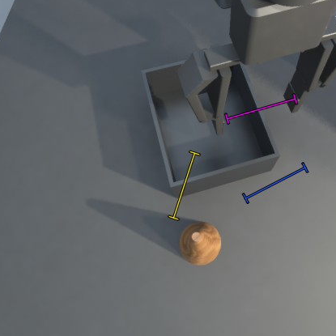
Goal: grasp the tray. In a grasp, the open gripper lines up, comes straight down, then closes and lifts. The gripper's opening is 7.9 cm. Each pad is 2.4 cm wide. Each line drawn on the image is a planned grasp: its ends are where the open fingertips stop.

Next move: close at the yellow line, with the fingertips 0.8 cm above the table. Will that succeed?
Yes
